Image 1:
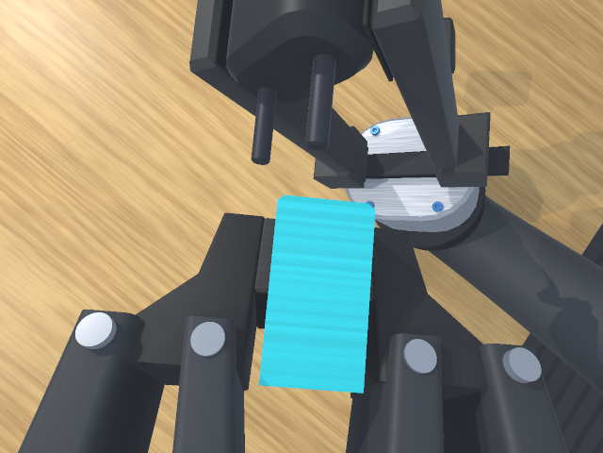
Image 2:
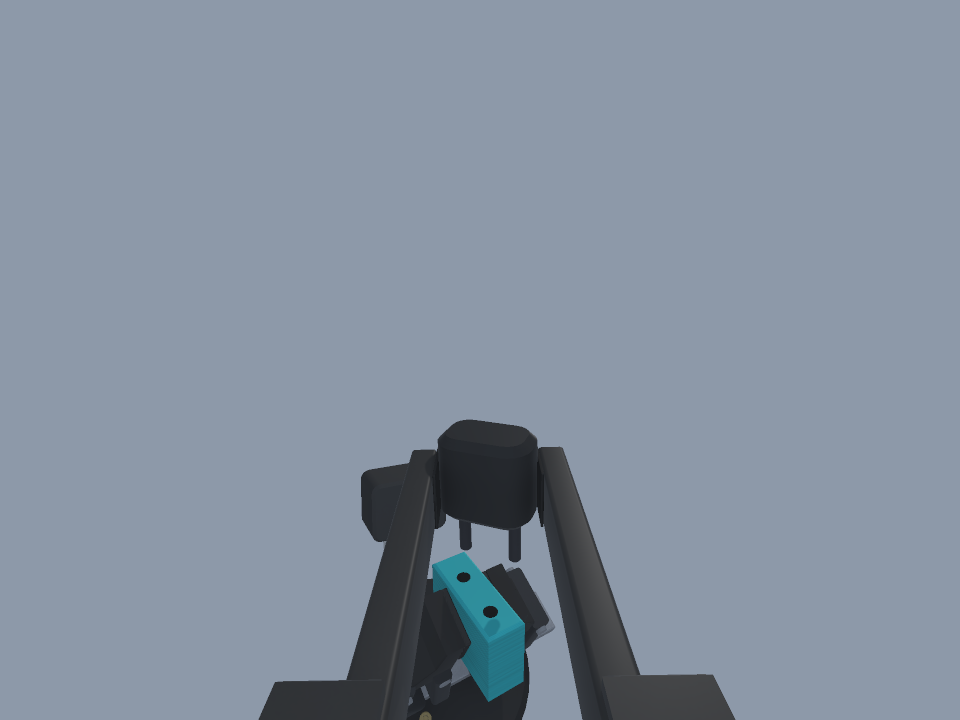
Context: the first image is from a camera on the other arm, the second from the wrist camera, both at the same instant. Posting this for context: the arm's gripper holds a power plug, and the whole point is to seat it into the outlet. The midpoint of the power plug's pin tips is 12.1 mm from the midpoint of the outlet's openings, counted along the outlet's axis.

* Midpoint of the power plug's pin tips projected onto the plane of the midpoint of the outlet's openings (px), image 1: [279, 213]
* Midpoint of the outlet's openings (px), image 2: [476, 593]
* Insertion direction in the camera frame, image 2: [0.01, 0.95, 0.32]

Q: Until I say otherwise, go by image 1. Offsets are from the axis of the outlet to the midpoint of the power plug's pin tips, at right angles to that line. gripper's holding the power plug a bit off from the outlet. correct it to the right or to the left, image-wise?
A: to the right
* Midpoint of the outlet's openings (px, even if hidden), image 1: [315, 219]
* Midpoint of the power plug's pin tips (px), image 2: [489, 553]
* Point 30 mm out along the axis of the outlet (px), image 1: [326, 87]

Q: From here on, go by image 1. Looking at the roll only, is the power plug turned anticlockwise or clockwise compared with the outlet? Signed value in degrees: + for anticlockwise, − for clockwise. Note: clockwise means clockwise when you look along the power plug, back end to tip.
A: 37.4

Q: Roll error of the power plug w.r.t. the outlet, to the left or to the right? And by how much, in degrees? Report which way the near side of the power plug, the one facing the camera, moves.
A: Right, 37.4 degrees

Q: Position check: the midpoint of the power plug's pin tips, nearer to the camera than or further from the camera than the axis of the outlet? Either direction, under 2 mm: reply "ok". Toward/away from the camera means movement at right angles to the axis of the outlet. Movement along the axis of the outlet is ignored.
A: Nearer

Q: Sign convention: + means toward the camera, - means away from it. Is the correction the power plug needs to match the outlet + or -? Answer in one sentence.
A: The correction is -.
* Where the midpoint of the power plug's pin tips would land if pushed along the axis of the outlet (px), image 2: [489, 580]
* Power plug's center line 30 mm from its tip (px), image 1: [299, 20]
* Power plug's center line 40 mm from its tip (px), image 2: [487, 454]
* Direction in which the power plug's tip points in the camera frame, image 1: [-0.09, 0.99, -0.09]

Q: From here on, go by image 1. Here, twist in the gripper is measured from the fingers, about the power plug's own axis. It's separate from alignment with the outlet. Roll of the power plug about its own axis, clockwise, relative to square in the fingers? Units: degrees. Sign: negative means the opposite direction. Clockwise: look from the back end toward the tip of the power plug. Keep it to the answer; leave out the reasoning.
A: 21.7
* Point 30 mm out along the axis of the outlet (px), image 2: [475, 523]
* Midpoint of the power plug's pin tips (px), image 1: [285, 156]

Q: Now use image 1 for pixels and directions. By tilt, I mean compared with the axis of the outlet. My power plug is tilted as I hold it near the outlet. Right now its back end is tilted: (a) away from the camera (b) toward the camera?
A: b

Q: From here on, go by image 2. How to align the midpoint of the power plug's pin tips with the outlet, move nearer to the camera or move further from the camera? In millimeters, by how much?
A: Nearer, 6.5 mm

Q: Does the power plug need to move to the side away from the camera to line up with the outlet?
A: No

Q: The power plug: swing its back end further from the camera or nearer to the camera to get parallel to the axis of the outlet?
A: Nearer
